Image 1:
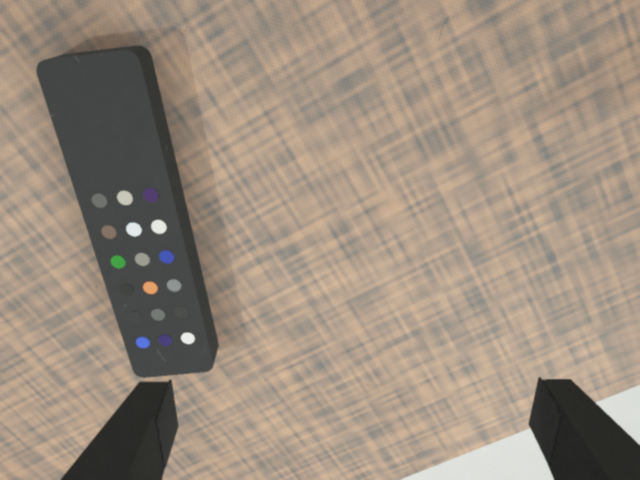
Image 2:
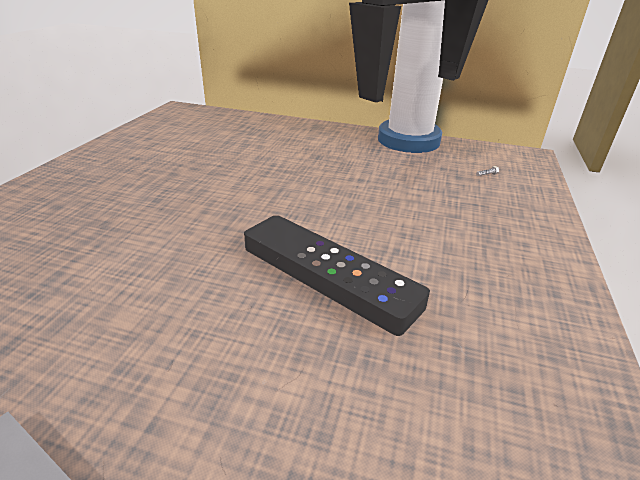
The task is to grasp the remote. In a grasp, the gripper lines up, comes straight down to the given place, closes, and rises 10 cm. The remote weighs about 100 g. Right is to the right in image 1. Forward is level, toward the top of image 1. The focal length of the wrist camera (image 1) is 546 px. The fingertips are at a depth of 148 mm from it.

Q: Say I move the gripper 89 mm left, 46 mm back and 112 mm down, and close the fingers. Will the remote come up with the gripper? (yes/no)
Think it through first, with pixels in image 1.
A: Open fingertips: (56, 317) and (254, 316)
Their height above the table: 27 mm
Way in: clear.
Between the pads: nothing. They close 9 mm short of it.
Answer: no
